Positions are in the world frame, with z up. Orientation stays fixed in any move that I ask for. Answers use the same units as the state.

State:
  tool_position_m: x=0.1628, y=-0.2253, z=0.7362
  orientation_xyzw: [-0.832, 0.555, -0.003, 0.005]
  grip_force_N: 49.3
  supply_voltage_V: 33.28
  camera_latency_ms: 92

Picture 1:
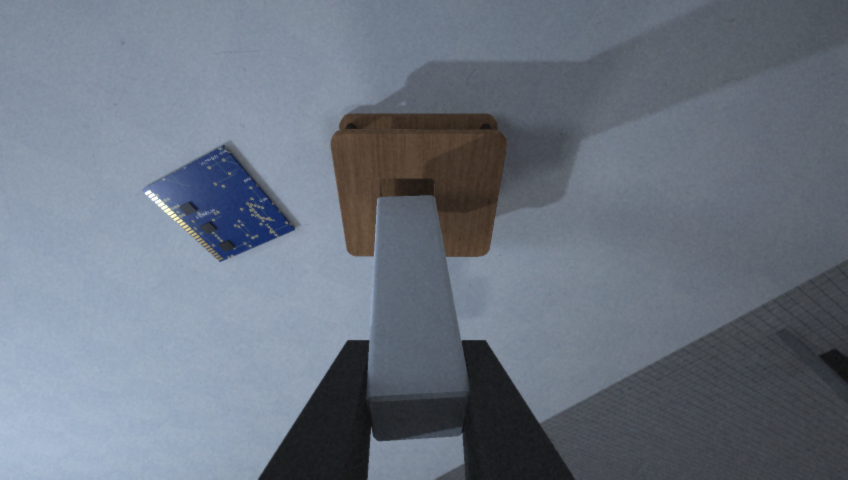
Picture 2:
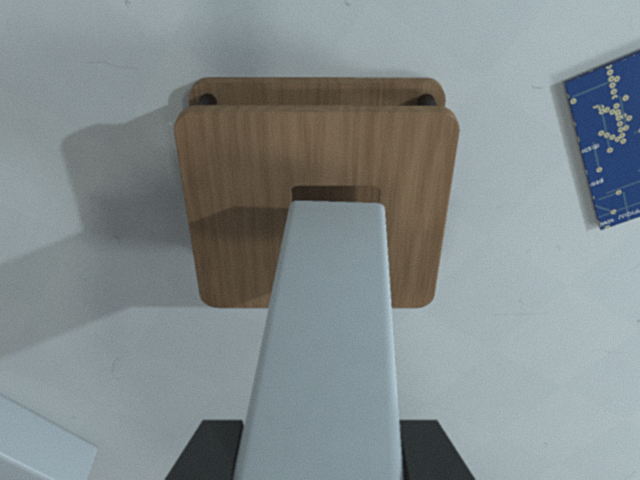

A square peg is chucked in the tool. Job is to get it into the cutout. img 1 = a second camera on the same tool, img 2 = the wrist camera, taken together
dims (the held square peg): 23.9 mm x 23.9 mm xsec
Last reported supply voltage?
33.28 V
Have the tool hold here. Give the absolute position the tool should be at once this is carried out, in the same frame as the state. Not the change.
x=0.1628, y=-0.2253, z=0.7362
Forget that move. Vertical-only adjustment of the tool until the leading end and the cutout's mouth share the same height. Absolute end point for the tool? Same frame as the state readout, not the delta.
x=0.1628, y=-0.2253, z=0.7257
